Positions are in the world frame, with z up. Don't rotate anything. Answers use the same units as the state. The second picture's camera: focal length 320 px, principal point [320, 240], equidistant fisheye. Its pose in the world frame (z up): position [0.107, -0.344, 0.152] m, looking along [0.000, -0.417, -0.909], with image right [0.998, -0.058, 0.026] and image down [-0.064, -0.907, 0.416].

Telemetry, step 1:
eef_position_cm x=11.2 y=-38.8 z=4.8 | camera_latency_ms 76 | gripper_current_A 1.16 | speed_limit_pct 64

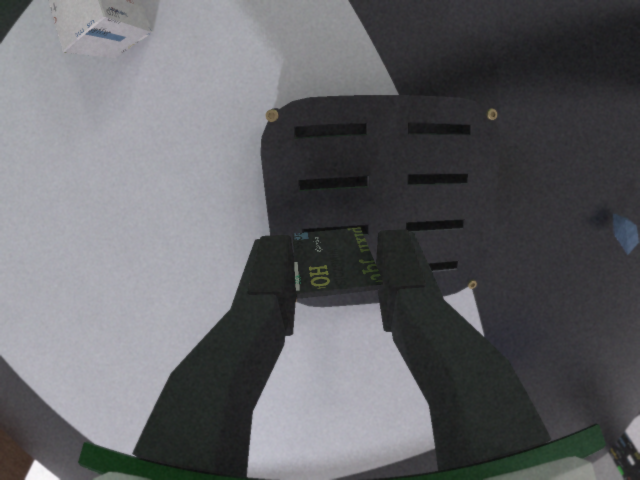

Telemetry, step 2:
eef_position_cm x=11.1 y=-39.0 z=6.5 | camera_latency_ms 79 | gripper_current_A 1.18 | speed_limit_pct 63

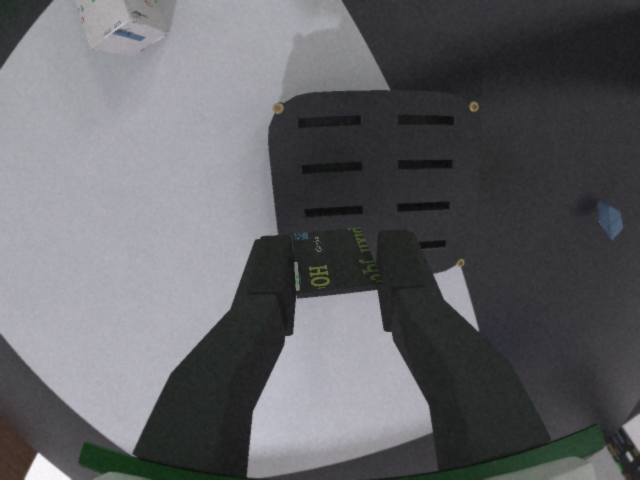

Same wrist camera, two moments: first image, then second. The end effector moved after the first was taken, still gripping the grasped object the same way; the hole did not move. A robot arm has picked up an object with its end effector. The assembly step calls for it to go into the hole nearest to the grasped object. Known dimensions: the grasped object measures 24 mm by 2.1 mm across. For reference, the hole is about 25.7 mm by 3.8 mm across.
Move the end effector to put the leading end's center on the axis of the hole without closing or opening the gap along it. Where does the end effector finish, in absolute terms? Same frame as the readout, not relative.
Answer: x=11.6 y=-39.3 z=6.5
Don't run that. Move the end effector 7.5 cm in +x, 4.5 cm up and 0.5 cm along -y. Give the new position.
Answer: x=18.6 y=-39.5 z=11.0
